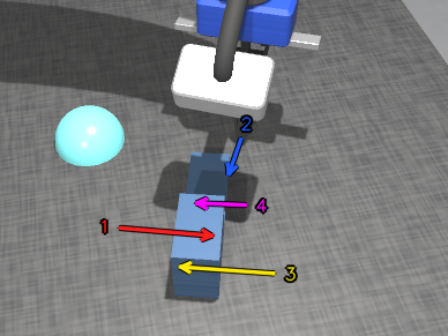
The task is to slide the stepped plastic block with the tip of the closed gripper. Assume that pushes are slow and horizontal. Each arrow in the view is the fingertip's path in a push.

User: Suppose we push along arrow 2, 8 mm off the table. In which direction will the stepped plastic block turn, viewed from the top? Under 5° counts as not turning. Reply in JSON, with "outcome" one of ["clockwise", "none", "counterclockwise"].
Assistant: {"outcome": "none"}
